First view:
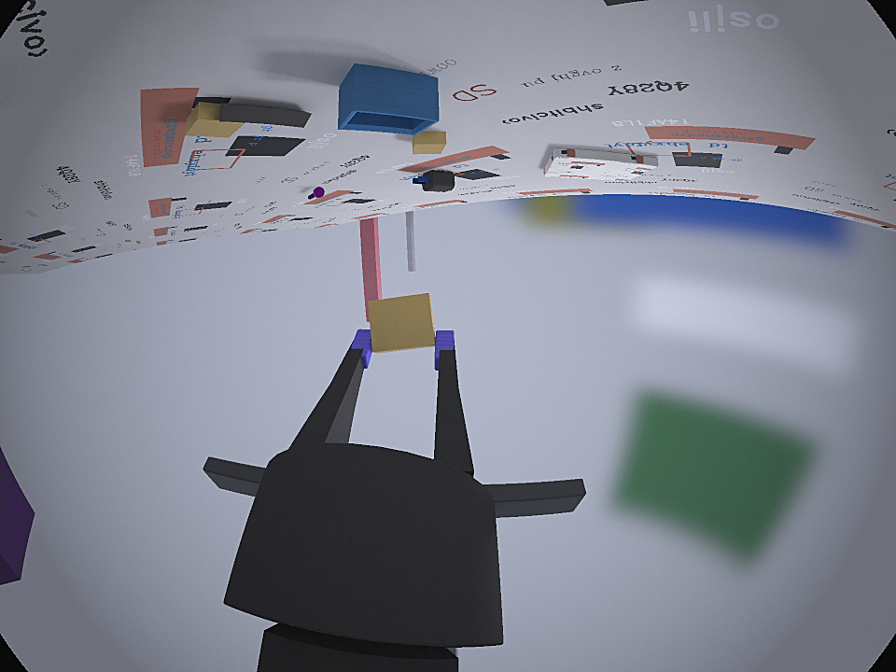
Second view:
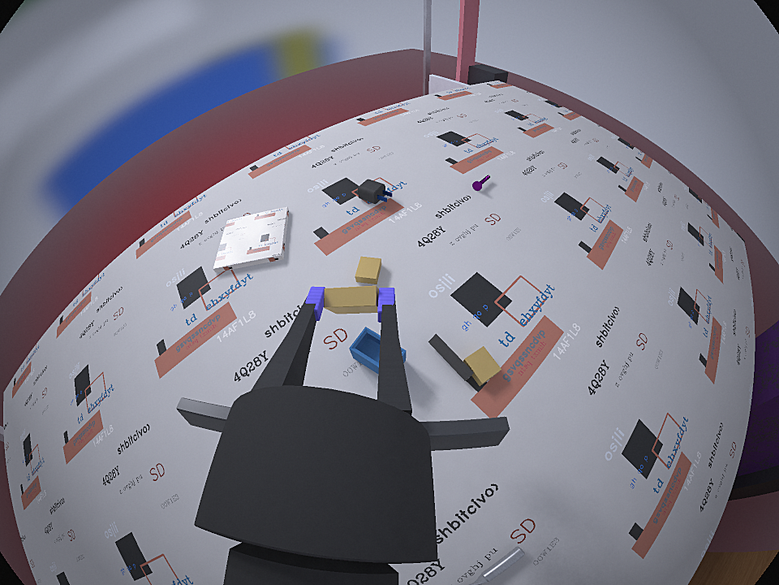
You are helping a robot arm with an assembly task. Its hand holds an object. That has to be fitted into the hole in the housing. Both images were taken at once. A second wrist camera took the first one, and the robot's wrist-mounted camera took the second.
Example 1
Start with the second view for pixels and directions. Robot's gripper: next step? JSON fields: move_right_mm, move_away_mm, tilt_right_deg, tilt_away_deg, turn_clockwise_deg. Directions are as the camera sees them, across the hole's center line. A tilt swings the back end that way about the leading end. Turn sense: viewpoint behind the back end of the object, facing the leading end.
{"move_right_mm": 5.2, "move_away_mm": 5.2, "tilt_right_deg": 10, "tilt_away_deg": 19, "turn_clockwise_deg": 33}
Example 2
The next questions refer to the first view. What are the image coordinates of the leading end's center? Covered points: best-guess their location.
(399, 299)
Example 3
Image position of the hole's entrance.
(387, 123)
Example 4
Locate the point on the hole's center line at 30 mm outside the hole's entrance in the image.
(388, 182)
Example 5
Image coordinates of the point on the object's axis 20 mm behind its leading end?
(404, 342)
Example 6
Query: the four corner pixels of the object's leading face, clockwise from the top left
(367, 301), (428, 292), (430, 297), (373, 305)
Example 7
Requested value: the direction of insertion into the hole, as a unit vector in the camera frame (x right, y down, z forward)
[-0.03, -0.96, -0.27]
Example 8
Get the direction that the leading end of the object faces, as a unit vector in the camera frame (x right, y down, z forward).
[-0.12, -0.99, 0.09]
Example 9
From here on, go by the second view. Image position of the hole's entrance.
(377, 349)
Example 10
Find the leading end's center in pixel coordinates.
(359, 304)
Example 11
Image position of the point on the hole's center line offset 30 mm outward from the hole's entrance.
(374, 334)
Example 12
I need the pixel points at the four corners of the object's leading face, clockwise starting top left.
(337, 297), (383, 294), (383, 312), (336, 314)
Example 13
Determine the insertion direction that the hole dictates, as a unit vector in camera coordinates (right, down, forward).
[0.04, 0.55, 0.84]
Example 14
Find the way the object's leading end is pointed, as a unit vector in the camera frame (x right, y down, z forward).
[0.13, 0.21, 0.97]
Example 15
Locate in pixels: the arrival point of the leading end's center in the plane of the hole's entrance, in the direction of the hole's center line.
(372, 356)
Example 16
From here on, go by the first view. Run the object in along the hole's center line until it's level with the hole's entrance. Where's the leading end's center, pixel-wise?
(393, 118)
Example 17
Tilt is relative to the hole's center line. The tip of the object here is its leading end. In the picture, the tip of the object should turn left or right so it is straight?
right
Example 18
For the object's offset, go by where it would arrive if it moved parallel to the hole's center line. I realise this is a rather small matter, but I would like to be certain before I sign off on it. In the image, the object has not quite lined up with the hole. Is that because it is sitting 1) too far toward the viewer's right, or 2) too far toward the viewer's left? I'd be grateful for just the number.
1
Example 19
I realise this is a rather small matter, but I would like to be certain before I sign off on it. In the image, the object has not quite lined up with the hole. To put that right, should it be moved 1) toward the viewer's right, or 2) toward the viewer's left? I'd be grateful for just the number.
2
